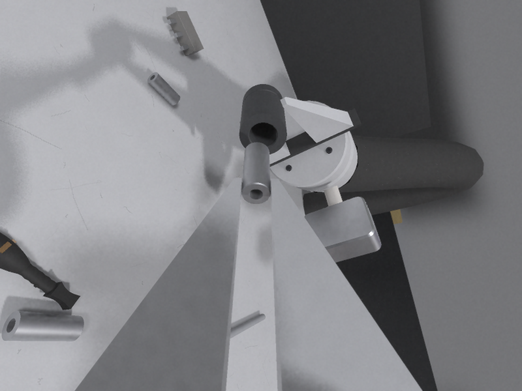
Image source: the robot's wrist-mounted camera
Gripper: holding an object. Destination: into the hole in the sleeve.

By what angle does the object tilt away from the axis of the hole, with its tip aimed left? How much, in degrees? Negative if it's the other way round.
0.0
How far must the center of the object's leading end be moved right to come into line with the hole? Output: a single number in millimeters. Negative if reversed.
2.7
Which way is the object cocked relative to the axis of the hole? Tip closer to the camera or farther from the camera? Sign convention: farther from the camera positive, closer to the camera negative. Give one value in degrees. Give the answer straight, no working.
0.0
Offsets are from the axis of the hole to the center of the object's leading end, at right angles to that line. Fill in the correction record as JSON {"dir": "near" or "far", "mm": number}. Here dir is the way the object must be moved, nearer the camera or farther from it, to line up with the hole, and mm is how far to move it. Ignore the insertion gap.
{"dir": "near", "mm": 3.9}
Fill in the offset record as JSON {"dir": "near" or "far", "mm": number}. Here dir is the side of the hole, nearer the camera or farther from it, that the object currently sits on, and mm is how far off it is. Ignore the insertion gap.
{"dir": "far", "mm": 3.9}
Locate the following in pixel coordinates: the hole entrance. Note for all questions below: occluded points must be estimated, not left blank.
(263, 135)
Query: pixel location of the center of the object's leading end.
(256, 152)
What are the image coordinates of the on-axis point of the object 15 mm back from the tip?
(256, 174)
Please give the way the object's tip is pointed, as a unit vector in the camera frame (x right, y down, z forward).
[0.00, -0.70, 0.72]
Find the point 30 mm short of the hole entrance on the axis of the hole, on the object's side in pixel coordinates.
(263, 177)
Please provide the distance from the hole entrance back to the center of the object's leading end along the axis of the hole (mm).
8.0
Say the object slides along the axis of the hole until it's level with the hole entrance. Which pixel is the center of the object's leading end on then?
(257, 142)
